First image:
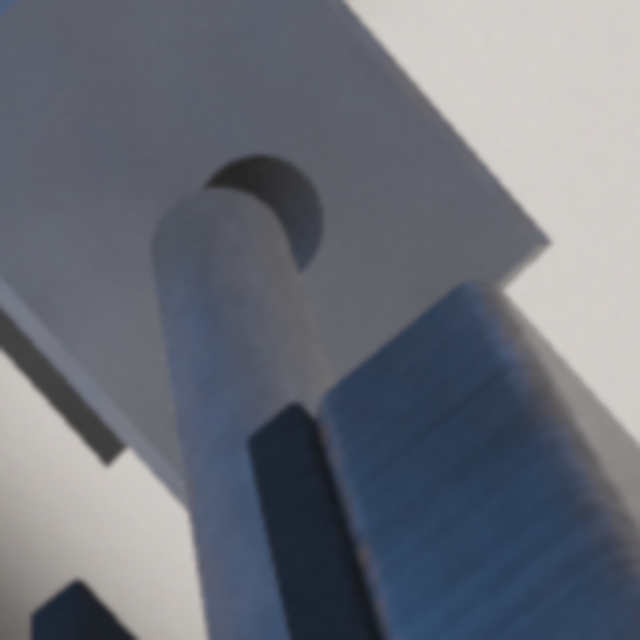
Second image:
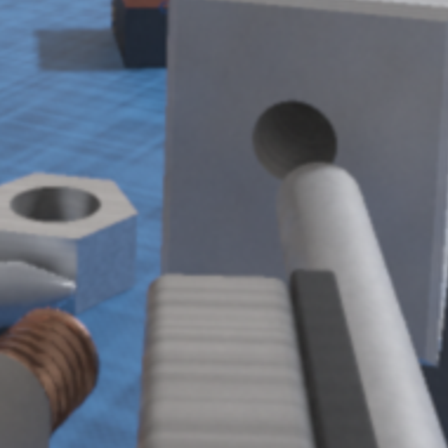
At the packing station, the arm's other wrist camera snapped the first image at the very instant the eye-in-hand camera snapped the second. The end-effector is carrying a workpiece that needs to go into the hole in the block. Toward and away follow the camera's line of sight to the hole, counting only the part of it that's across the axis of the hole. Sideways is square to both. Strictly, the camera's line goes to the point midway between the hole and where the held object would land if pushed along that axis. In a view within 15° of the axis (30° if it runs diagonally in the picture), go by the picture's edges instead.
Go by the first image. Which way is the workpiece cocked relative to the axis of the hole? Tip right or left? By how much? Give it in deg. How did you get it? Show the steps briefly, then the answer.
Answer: Tip at x=219, y=254
10 mm back along its center line: x=238, y=336
If it were straight, that would be at x=279, y=300
The difference has a component of 39.3 px left
At about 21.3 px/mm, that's 39.3 / 21.3 = 1.8 mm
Its tail end leans asin(1.8 / 10) = 10° that way, so its tip points right
So: right, 10°

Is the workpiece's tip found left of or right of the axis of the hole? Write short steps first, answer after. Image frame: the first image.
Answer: Tip at x=219, y=254, hole at x=258, y=223
Gap along the axis ≈ 6.5 mm
Pushed straight in, it lands at x=185, y=229
Its miss has a component of 72.8 px left
Scale that way ≈ 18.13 px/mm
Offset = 72.8 / 18.13 = 4.0 mm
So: left

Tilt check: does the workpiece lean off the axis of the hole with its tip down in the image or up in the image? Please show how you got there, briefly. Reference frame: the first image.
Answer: Tip at x=219, y=254
10 mm back along its center line: x=238, y=336
If it were straight, that would be at x=279, y=300
The difference has a component of 35.3 px down in the image
At about 22.2 px/mm, that's 35.3 / 22.2 = 1.6 mm
Its tail end leans asin(1.6 / 10) = 9° that way, so its tip points up in the image
So: up
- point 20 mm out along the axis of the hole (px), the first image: x=392, y=311
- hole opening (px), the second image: x=294, y=142
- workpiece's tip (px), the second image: x=318, y=204
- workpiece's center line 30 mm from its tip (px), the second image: x=371, y=415
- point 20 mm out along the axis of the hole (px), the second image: x=248, y=236
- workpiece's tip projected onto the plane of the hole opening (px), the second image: x=329, y=175

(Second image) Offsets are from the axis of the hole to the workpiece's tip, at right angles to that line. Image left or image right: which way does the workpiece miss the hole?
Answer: Image right

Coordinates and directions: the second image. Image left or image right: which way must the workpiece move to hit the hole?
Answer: Image left
